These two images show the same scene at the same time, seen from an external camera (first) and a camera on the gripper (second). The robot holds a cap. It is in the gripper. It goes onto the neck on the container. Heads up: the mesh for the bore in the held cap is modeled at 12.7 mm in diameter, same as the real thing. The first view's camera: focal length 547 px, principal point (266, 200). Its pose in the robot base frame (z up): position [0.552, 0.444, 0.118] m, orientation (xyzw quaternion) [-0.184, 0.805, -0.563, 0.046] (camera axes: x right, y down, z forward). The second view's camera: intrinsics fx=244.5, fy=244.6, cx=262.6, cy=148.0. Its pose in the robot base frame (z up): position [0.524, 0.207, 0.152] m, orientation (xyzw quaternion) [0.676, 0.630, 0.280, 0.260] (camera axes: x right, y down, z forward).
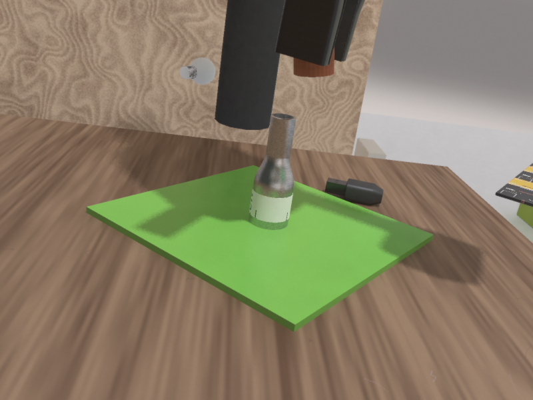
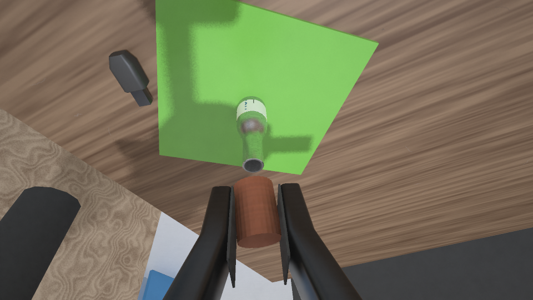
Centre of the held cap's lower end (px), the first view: (313, 73)
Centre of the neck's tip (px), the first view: (283, 116)
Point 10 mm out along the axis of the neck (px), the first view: (286, 95)
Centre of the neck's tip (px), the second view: (253, 165)
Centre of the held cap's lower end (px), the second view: (252, 186)
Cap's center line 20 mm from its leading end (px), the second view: (258, 229)
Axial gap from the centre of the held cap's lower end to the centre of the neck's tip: 22 mm
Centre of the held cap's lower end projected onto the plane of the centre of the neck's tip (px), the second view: (252, 152)
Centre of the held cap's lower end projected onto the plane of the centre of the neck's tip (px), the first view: (305, 121)

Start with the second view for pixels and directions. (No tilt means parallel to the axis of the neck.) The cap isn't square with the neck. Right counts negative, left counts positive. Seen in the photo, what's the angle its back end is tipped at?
-5°

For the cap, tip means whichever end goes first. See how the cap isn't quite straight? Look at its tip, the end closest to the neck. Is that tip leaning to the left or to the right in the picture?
Left

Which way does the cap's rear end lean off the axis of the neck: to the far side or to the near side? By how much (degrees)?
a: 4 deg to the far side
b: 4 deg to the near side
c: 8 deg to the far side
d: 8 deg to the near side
c

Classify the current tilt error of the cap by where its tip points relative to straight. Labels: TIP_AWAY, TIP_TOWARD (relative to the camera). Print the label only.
TIP_TOWARD

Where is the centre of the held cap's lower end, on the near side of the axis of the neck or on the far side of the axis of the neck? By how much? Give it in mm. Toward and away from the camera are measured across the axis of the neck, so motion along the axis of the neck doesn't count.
Near side, 11 mm

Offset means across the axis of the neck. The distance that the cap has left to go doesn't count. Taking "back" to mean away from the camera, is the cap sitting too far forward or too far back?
too far forward

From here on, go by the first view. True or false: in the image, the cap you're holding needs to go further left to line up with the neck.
True

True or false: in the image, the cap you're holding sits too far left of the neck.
False
